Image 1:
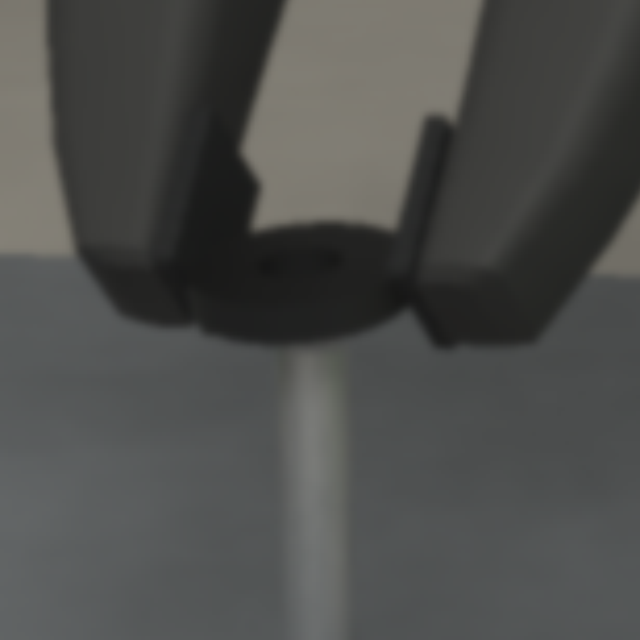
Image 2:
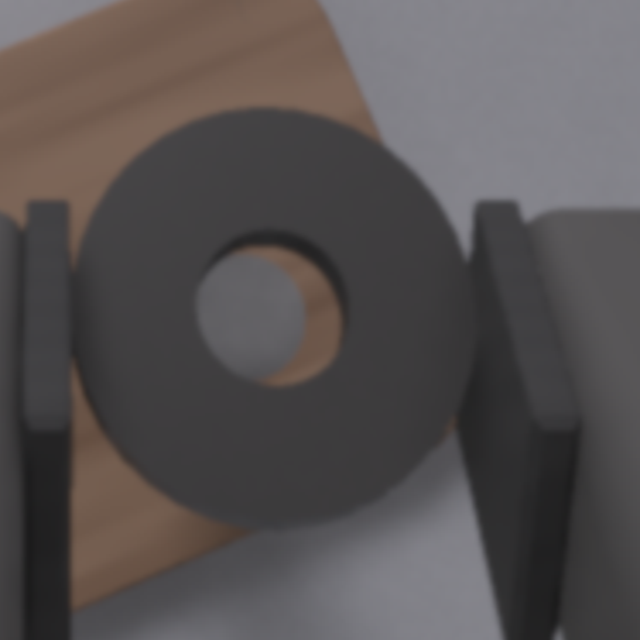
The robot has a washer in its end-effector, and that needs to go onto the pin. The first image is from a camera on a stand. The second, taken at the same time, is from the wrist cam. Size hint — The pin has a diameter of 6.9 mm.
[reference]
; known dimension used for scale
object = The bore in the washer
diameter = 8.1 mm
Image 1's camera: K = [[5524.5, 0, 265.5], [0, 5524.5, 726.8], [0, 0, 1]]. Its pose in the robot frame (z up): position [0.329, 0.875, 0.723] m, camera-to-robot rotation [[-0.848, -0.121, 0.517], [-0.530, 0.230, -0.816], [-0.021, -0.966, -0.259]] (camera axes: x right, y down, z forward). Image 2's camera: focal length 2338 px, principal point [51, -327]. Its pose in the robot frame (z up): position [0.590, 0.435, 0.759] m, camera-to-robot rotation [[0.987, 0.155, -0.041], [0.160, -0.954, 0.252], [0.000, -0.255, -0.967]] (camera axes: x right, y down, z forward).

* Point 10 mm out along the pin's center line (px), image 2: [259, 319]
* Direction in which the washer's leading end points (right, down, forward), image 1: [0.11, 0.89, 0.43]
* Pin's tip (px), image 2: [244, 317]
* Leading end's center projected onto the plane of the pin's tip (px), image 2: [259, 320]
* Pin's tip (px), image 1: [313, 346]
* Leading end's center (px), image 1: [304, 303]
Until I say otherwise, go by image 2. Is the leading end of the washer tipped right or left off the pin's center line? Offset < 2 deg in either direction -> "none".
none
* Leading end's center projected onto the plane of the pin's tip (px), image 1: [305, 346]
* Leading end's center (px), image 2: [266, 321]
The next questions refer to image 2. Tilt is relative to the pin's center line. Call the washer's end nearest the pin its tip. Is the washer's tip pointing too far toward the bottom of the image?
Yes
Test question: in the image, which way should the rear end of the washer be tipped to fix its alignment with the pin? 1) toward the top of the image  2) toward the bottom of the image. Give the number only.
2
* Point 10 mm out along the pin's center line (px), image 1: [311, 242]
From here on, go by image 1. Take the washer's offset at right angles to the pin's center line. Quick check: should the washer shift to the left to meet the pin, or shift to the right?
It should shift to the right.
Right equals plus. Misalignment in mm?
-0.7 mm
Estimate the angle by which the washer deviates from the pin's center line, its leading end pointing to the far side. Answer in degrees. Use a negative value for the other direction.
+11
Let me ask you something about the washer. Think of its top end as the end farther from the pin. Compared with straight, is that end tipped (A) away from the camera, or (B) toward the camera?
B
